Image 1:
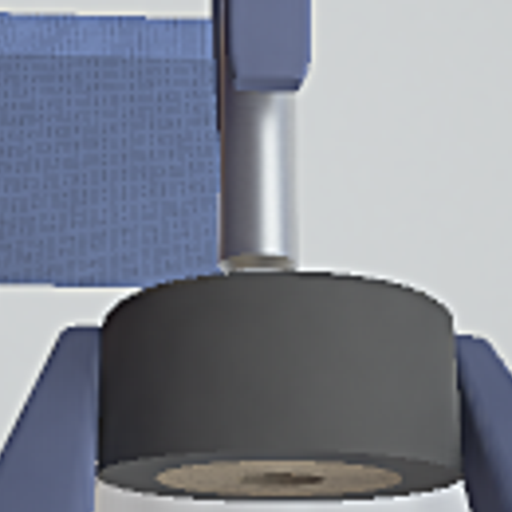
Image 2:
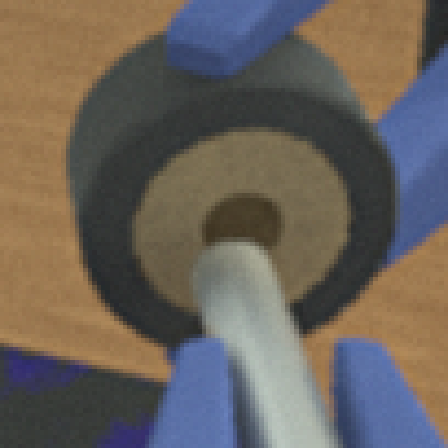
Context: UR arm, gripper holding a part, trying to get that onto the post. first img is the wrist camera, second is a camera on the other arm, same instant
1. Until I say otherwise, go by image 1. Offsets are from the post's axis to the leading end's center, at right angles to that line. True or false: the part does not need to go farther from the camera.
False
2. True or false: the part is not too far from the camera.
True
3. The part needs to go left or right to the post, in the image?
Left
